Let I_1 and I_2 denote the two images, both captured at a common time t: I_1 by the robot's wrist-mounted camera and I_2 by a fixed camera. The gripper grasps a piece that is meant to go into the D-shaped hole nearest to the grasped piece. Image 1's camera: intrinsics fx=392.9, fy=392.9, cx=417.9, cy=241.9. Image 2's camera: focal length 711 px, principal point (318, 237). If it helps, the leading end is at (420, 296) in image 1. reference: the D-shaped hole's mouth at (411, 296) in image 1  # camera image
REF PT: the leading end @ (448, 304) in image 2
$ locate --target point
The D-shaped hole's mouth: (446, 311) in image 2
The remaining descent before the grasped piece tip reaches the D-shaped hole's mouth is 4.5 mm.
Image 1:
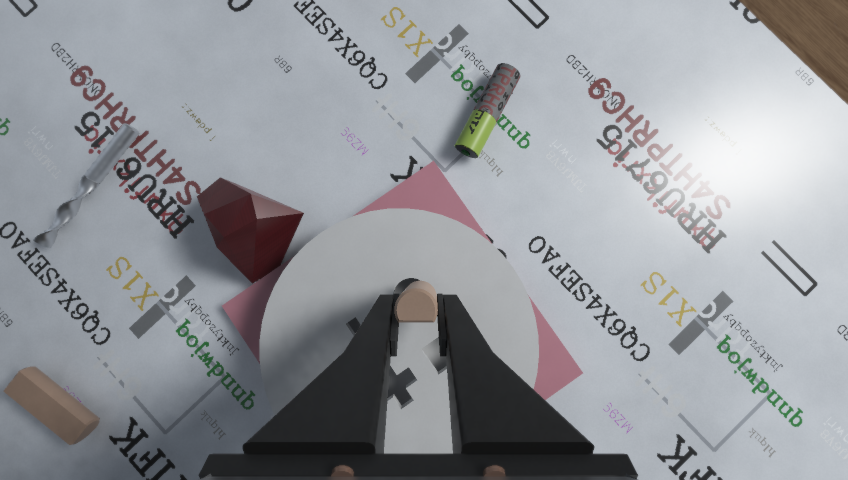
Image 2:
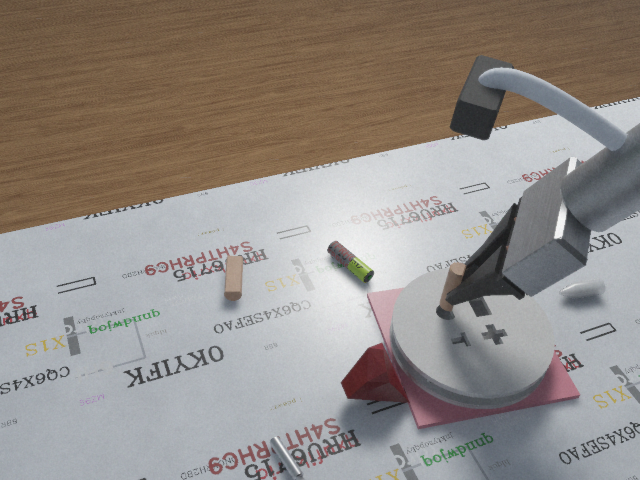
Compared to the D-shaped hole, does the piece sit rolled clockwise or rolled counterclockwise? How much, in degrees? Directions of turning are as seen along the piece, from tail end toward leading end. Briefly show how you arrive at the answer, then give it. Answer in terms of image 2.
Across its leading end, its midline runs from (442, 302) to (454, 306)
Matched to the D-shaped hole, that would run from (442, 305) to (453, 303)
So it's rolled about 35° clockwise
Final answer: Clockwise, 35 degrees

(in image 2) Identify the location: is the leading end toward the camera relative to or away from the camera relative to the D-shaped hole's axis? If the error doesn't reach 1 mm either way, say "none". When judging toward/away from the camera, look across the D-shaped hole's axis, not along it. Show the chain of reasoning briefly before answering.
Leading end at (448, 304), D-shaped hole at (446, 311)
Gap along the axis ≈ 4.5 mm
Pushed straight in, it lands at (447, 308)
Its miss has a component of 3.8 px away from the camera
Scale that way ≈ 0.88 px/mm
Offset = 3.8 / 0.88 = 4.3 mm
Final answer: Away

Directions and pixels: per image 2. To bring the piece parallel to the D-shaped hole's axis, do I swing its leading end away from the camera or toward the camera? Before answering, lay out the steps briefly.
If it were straight, the piece would be seen about 43° from end-on
It's seen about 41° from end-on
Its tail end leans 43 - 41 = 2° toward the camera, so its leading end points away from the camera
Final answer: Toward
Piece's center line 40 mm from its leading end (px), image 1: (416, 308)
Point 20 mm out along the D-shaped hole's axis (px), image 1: (410, 300)
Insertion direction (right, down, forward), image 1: [0.01, 0.06, 1.00]
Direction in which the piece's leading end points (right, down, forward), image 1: [0.04, 0.04, 1.00]
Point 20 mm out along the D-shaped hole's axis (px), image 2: (450, 296)
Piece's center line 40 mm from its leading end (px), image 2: (458, 273)
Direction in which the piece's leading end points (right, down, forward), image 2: [-0.06, 0.69, 0.72]
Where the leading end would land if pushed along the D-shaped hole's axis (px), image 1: (420, 296)
